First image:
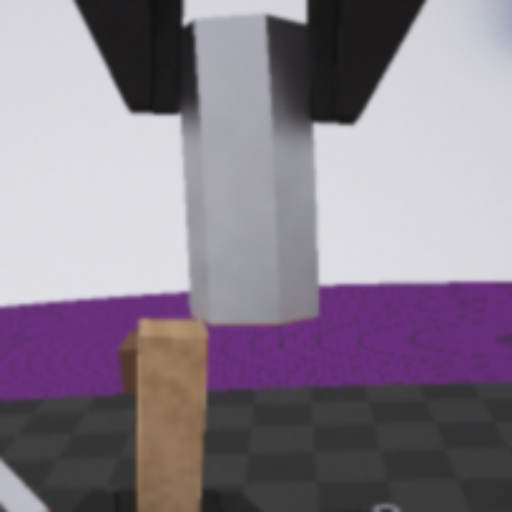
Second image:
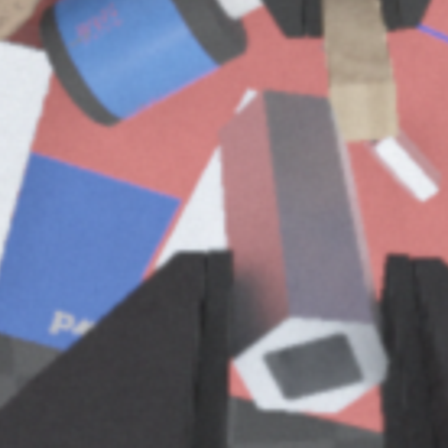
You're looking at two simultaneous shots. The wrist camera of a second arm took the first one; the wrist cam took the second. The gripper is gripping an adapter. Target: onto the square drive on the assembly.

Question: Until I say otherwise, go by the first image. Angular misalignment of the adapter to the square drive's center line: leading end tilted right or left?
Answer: right
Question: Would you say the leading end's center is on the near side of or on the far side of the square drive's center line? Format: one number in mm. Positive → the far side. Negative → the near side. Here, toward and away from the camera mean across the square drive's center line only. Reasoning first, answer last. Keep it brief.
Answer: The first image: leading end at [254, 317], square drive at [172, 328]
The second image: leading end at [282, 136], square drive at [363, 112]
Let g be the gap along the axis, d the offset away from the first image's camera, and s the offset to the right in the first image
s ≈ 7.8 mm
In the first image it looks 1.3 mm out along the axis: 0.97 g + 0.26 d - 0.01 s = 1.3
In the second image it looks 1.3 mm out along the axis: 0.53 g + 0.83 d - 0.14 s = 1.3
Solving: g = 0.8 mm, d = 2.4 mm
Final answer: 2.4
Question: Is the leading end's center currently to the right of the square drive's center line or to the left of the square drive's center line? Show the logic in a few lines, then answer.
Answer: Leading end at [254, 317], square drive at [172, 328]
Gap along the axis ≈ 0.9 mm
Pushed straight on, it lands at [253, 326]
Its miss has a component of 80.5 px right
Scale that way ≈ 10.36 px/mm
Offset = 80.5 / 10.36 = 7.8 mm
Final answer: right
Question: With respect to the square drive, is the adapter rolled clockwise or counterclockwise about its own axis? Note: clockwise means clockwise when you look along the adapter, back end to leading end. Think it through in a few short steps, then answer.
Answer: Across its leading end, its midline runs from [200, 321] to [305, 314]
Matched to the square drive, that would run from [197, 320] to [309, 316]
So it's rolled about 12° counterclockwise
Final answer: counterclockwise
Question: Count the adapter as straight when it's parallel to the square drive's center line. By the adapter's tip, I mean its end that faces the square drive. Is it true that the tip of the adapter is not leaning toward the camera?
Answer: No
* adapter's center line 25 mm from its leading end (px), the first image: [242, 61]
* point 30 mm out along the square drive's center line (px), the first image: [180, 9]
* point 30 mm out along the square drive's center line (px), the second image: [390, 329]
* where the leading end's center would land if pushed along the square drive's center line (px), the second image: [282, 131]
